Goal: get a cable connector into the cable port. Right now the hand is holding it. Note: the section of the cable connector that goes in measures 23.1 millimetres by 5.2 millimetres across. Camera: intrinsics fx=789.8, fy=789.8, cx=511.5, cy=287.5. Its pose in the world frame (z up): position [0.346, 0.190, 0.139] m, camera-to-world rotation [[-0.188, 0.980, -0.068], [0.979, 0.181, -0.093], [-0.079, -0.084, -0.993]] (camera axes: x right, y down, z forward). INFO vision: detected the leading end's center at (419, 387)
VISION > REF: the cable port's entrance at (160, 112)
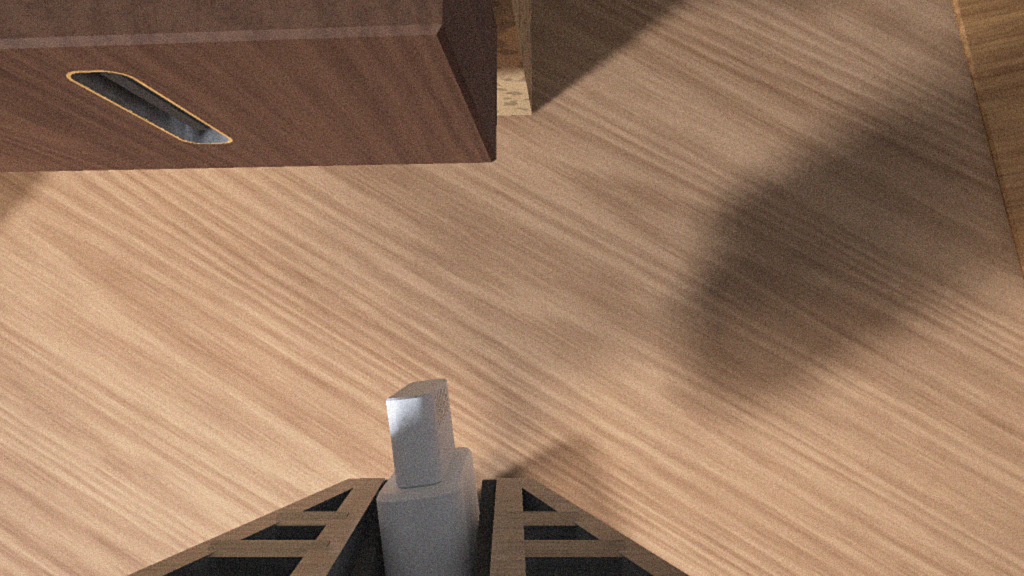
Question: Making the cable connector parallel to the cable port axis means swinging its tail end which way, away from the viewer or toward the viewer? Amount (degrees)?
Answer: Toward, 1 degree
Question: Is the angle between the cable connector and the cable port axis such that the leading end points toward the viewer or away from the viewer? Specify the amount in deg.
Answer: Toward, 1 degree
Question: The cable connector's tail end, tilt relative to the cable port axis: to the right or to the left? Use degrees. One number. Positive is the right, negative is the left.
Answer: 8
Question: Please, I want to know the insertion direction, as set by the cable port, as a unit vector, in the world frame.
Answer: [-0.98, -0.19, 0.00]
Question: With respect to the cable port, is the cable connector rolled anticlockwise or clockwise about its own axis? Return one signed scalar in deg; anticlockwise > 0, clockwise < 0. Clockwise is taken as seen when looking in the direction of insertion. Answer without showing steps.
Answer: -5
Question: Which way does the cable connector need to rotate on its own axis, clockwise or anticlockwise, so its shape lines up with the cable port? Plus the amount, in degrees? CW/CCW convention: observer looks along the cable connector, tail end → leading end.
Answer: Anticlockwise, 5 degrees
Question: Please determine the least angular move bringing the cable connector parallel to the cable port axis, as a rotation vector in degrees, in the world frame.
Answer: [1, -3, -7]
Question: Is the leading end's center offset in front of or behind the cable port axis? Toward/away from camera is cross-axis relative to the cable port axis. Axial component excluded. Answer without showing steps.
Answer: Behind
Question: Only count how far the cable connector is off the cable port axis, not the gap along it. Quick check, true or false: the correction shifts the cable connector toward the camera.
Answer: True
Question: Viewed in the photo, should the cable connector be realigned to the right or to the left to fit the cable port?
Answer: Left
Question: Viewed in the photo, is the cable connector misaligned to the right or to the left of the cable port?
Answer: Right
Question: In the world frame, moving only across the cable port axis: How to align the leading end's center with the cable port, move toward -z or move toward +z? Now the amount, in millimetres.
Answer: +z, 21.1 mm
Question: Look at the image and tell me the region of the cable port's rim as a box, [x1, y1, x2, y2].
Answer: [72, 71, 227, 142]
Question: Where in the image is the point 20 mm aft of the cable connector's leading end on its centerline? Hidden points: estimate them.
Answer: (439, 549)
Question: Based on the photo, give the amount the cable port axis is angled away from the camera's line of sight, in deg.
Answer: 74 degrees
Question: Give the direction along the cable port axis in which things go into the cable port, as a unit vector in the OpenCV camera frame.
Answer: [0.00, -1.00, 0.08]
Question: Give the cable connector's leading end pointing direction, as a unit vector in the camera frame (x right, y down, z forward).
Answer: [-0.13, -0.99, 0.04]
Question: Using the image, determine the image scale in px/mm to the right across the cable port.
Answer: 10.6
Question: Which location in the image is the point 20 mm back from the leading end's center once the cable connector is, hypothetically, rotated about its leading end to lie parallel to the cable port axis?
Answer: (417, 553)
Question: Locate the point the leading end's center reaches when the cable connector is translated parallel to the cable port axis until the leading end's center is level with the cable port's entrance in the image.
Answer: (421, 158)
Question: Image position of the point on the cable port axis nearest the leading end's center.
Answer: (149, 395)
